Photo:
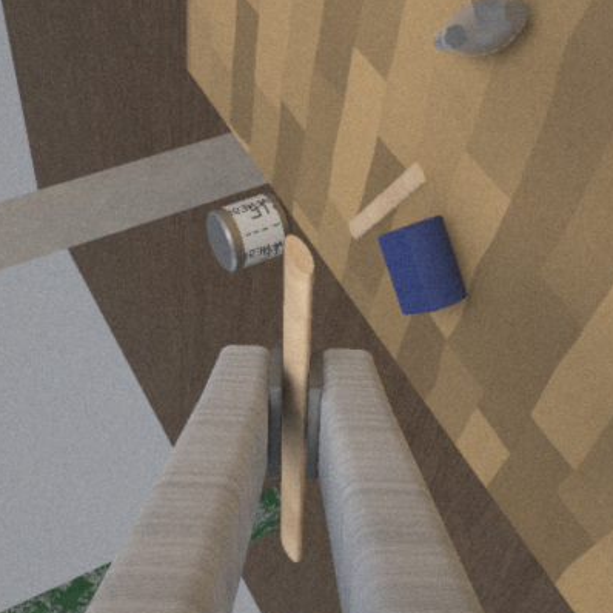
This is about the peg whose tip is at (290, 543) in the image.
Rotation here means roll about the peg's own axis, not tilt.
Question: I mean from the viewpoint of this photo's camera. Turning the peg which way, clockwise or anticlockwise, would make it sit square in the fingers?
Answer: Clockwise

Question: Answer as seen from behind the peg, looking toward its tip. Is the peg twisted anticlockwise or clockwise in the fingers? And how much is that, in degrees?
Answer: Anticlockwise, 19°

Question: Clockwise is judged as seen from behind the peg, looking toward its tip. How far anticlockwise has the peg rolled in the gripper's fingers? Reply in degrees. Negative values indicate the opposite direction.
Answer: 19

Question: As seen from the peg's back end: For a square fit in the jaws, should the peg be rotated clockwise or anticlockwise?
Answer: Clockwise
